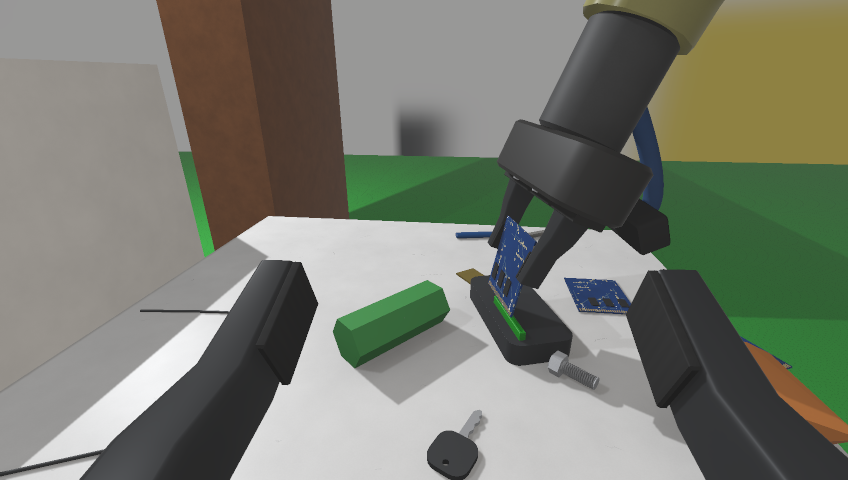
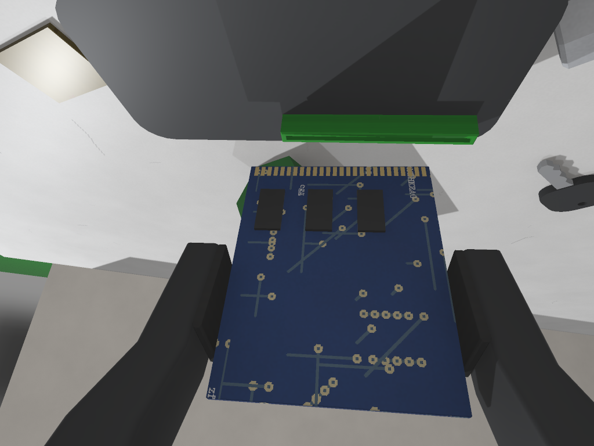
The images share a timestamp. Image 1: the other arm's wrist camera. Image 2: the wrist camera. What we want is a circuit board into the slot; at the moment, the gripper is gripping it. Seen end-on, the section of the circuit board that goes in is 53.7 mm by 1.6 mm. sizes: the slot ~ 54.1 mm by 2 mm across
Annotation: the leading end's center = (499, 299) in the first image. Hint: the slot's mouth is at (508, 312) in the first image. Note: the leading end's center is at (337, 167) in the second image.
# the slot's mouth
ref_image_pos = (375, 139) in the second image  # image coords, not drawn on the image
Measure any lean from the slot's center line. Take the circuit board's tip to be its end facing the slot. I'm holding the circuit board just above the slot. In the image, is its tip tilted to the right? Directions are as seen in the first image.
No

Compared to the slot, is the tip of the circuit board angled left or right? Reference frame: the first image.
Left.

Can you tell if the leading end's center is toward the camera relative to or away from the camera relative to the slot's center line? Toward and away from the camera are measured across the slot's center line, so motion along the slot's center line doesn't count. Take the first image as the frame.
Away

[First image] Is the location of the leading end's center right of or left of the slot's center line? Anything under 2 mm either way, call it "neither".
Left

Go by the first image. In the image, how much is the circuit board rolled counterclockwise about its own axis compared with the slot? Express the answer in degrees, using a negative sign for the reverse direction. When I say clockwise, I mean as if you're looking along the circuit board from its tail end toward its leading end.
0

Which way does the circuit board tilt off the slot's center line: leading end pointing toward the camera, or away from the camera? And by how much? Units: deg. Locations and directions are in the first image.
Toward, 3 deg

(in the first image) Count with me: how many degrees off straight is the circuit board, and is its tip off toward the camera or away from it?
3 degrees, toward the camera.
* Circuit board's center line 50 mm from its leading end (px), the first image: (515, 246)
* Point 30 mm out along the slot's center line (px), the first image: (511, 281)
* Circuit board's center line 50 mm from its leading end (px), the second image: (335, 329)
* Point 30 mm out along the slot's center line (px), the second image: (375, 232)
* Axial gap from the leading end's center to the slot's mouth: 7.2 mm
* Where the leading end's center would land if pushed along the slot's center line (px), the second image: (338, 148)
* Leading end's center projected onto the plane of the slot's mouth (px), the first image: (498, 306)
